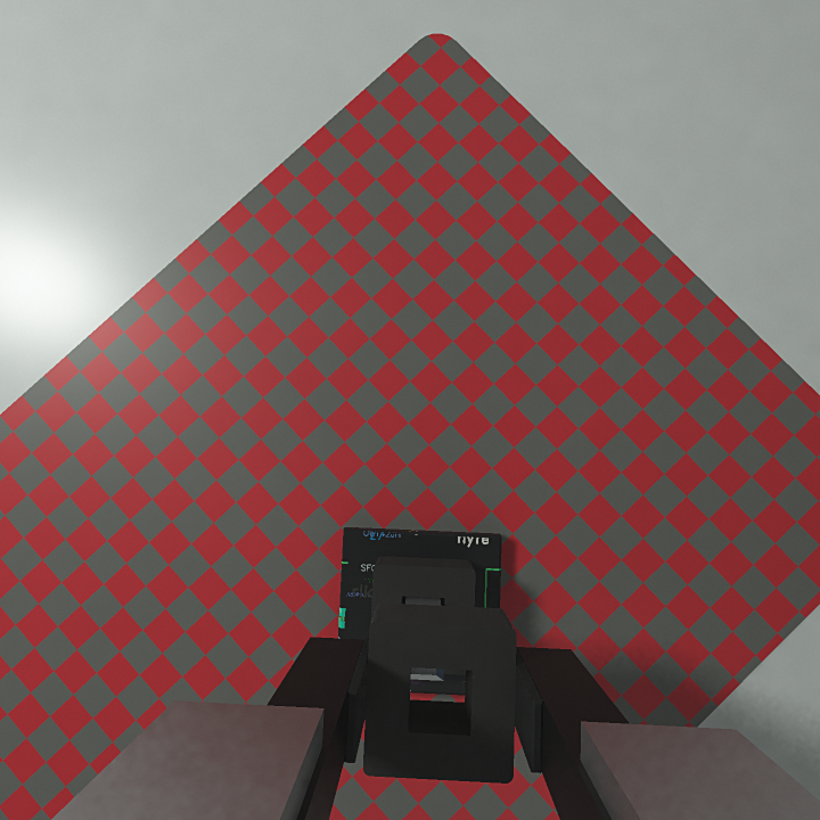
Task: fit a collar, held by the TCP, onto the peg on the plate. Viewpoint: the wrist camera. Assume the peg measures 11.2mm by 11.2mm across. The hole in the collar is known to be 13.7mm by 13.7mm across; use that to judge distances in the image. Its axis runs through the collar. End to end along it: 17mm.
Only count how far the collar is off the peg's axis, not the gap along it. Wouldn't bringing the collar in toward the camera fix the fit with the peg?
Yes

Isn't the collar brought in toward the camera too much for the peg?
No

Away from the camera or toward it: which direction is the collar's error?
Away from the camera.

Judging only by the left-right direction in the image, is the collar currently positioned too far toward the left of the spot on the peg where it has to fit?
No
